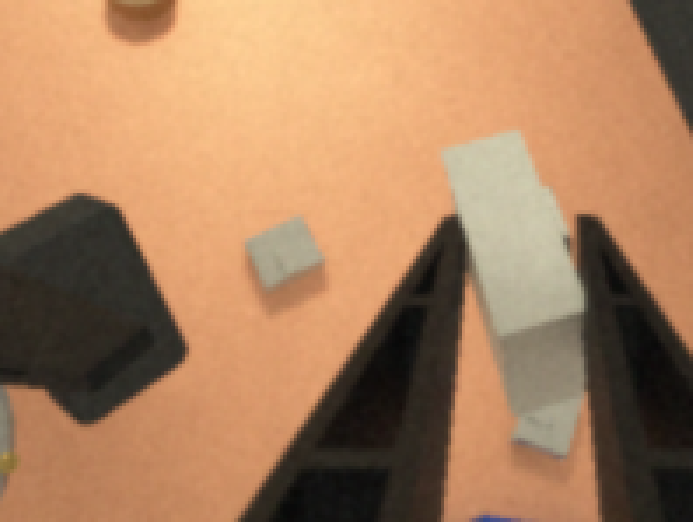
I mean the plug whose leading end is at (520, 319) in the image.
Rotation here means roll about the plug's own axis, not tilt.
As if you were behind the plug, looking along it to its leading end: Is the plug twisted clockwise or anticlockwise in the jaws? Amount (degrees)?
anticlockwise, 16.8°
